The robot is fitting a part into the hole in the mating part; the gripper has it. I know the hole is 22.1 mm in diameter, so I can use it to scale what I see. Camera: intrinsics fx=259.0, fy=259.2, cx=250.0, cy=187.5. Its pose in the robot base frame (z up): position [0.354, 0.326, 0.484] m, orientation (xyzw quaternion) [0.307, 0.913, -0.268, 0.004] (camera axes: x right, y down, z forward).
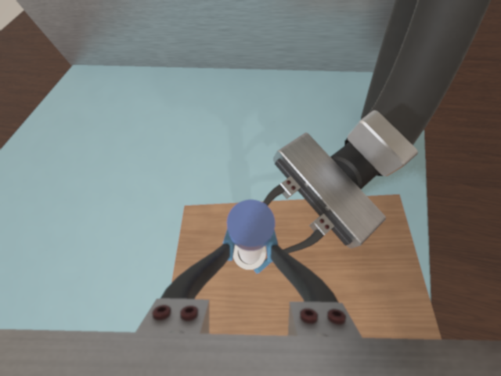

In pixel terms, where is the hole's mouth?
[249, 252]
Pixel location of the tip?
[250, 253]
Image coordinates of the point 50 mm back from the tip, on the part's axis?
[250, 244]
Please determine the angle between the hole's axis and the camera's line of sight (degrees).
1 degree
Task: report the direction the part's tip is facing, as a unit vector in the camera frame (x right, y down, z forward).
[0.00, 0.36, 0.93]
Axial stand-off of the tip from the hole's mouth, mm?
Can't tell exactly from nearly end-on: probably 0 to 15 mm. A look from the side would help.
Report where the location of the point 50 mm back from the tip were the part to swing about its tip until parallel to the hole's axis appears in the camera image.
[251, 252]
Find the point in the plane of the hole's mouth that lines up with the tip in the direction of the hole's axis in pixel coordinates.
[250, 253]
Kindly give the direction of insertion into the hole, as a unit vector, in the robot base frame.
[0.00, -0.32, -0.95]
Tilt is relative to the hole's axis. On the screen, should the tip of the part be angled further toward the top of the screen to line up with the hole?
Yes
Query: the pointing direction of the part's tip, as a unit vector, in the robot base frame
[0.06, -0.22, -0.97]
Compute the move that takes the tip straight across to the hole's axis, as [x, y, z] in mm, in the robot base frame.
[0.1, -1.0, 0.3]
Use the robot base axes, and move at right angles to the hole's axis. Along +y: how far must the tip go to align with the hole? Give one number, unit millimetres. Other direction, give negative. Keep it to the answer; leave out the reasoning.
-1.0
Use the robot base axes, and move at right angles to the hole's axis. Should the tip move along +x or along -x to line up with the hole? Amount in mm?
+x, 0.1 mm
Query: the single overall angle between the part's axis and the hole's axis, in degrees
7 degrees
